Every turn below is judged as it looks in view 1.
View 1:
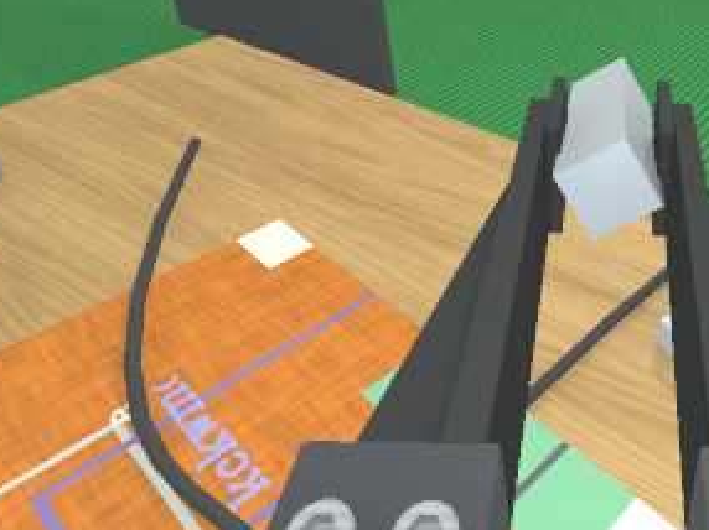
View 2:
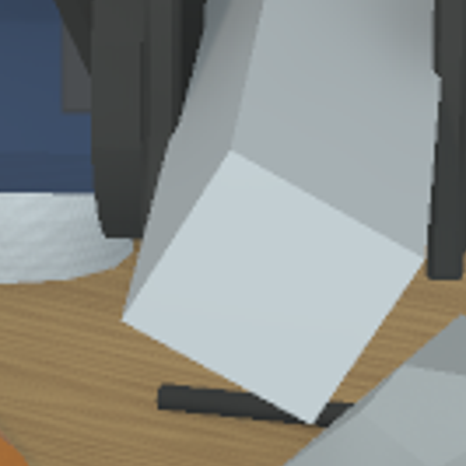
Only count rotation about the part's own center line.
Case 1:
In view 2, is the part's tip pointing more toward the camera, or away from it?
toward
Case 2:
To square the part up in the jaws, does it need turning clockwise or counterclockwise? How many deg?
clockwise, 30°
